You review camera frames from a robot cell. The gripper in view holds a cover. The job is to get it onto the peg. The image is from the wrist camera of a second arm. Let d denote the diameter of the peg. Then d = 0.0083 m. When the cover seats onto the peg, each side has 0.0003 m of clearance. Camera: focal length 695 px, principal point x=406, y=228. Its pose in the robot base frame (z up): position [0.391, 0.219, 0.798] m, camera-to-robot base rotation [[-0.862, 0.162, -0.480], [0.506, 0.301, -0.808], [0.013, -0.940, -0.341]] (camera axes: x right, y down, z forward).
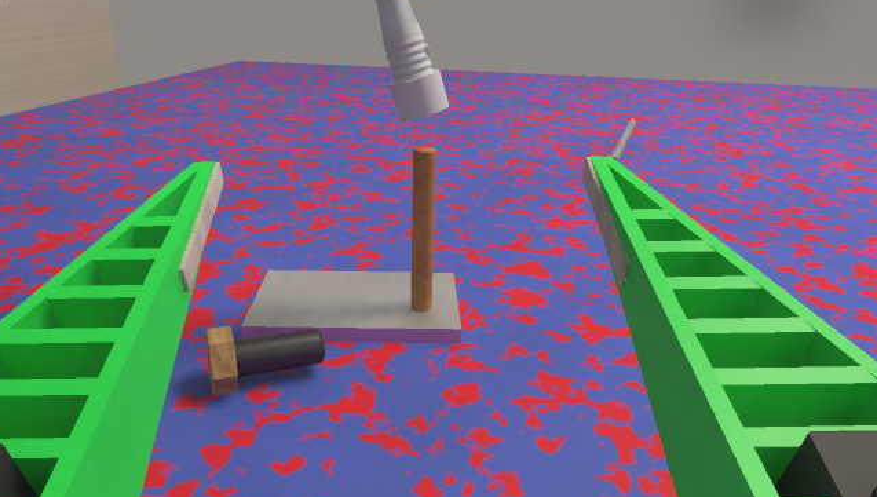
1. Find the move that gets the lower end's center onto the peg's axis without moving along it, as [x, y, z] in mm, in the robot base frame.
[-1.3, -1.3, 0.0]
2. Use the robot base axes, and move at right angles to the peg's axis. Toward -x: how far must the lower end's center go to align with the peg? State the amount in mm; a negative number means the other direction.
+1.3
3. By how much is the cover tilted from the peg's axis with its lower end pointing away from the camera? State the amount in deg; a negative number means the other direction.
-2
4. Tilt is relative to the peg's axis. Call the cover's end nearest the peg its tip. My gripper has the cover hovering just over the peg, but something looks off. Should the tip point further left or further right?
Further left.
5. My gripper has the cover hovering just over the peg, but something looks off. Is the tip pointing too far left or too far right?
Too far right.
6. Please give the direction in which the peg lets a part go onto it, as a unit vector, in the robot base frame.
[0.00, 0.00, -1.00]
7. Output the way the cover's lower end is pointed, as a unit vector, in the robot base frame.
[-0.24, 0.19, -0.95]
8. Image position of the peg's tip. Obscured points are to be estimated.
x=424, y=149
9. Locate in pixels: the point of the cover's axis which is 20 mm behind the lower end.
x=408, y=57
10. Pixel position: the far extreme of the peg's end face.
x=424, y=146
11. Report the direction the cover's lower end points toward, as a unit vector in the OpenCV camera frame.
[0.29, 0.91, 0.29]
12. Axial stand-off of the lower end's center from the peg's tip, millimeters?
13.3 mm
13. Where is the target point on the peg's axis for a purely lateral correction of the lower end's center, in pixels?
x=425, y=112
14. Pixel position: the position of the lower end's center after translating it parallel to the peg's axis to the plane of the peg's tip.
x=423, y=150
